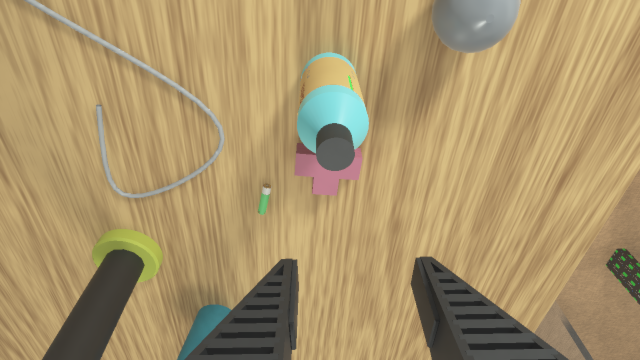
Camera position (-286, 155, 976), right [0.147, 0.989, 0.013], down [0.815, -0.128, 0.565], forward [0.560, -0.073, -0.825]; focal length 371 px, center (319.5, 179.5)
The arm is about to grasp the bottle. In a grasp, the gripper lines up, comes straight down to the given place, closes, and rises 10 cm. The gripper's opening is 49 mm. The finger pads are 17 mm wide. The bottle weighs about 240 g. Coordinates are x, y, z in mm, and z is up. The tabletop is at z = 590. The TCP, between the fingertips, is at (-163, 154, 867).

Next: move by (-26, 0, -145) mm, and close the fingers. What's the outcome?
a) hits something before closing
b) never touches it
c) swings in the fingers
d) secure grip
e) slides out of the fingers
b
